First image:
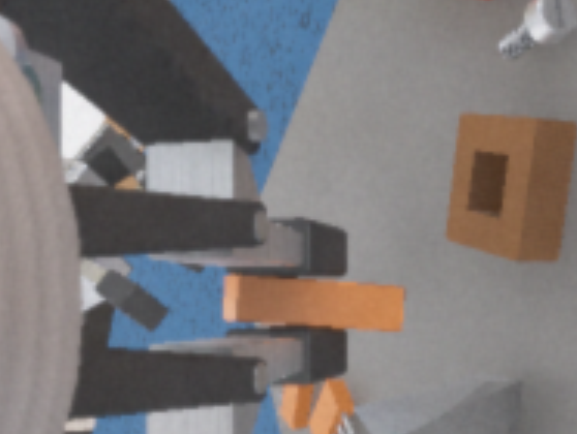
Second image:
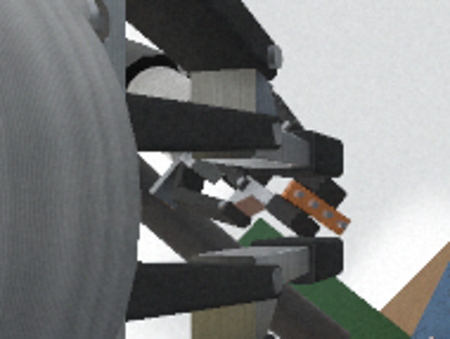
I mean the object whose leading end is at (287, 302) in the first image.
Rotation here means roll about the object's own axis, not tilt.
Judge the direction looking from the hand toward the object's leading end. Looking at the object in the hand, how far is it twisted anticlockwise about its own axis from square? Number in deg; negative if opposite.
-4

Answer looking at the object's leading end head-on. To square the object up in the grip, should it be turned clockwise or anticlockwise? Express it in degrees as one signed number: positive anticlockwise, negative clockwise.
-4

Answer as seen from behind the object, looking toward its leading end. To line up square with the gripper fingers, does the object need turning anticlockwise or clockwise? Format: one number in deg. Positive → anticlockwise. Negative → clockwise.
4
